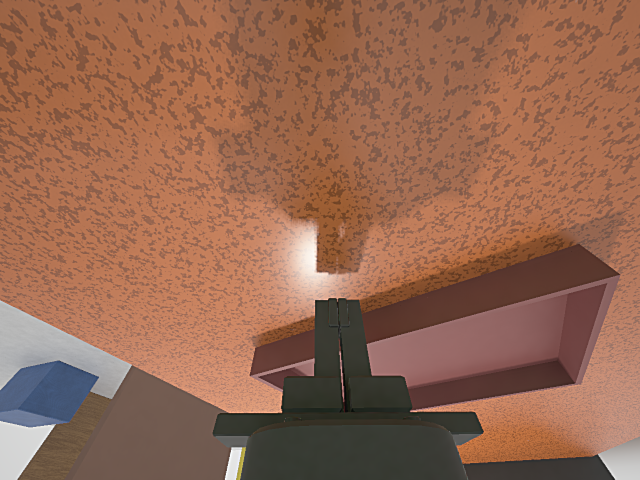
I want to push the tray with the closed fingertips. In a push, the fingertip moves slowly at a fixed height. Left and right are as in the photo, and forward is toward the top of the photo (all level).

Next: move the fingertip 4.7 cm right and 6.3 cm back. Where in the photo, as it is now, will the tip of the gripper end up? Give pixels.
[400, 358]

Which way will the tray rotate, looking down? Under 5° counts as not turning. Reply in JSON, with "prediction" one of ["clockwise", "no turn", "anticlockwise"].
{"prediction": "no turn"}

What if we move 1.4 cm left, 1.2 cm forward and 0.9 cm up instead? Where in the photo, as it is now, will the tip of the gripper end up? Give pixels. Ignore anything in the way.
[309, 306]

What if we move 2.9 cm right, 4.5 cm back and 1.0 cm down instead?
[375, 330]

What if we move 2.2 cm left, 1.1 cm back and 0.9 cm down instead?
[296, 302]

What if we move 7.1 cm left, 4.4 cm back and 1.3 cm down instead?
[228, 327]
